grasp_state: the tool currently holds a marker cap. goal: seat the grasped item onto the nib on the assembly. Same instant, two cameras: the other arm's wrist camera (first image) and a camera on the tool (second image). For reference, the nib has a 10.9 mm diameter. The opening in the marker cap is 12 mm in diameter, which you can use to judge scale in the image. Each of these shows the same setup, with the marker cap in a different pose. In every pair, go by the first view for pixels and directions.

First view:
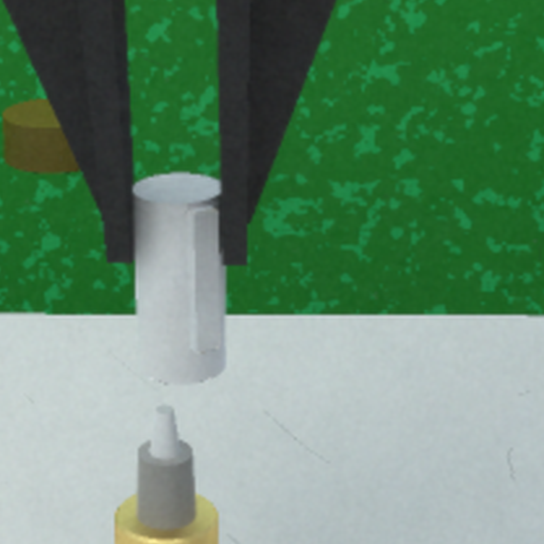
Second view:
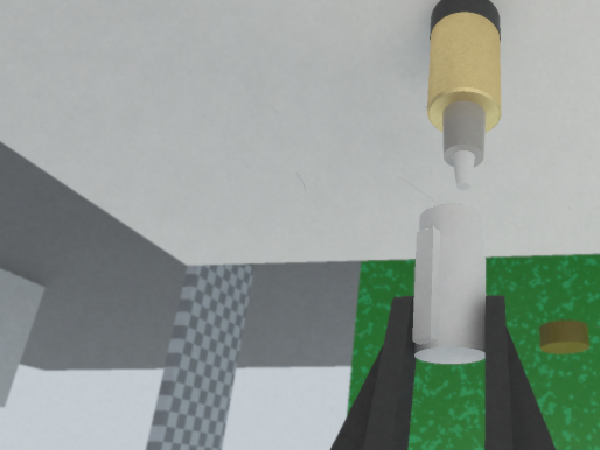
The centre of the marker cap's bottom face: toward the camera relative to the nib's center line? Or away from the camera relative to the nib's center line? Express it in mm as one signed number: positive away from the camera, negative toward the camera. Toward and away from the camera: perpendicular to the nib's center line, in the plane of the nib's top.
4
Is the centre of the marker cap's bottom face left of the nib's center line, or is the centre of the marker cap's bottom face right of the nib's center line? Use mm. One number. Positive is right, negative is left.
3
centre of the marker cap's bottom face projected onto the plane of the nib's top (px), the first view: (182, 398)
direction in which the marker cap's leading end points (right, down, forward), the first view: [0.03, 0.96, 0.28]

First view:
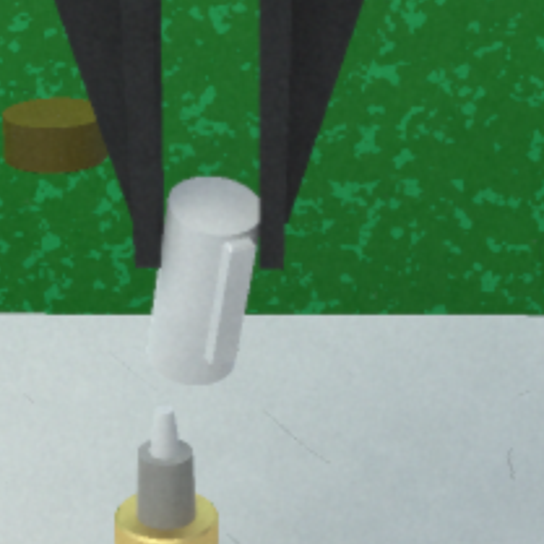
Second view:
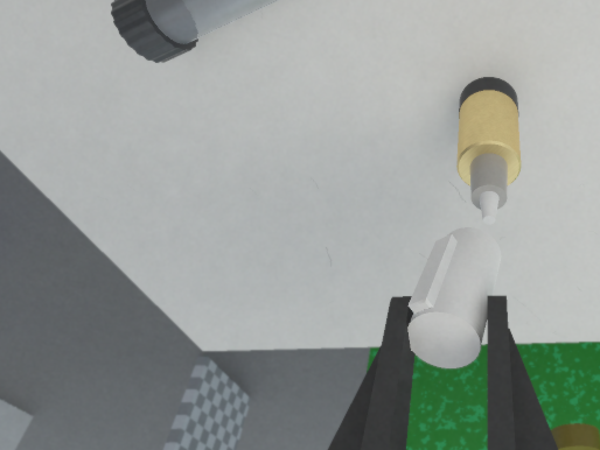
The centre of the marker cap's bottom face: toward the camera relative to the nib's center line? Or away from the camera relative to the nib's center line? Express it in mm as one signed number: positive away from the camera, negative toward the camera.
2
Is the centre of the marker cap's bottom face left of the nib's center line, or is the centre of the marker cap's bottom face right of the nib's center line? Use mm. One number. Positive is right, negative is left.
5
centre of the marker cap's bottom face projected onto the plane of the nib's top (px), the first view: (191, 404)
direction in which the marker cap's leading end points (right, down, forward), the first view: [-0.10, 0.83, 0.55]
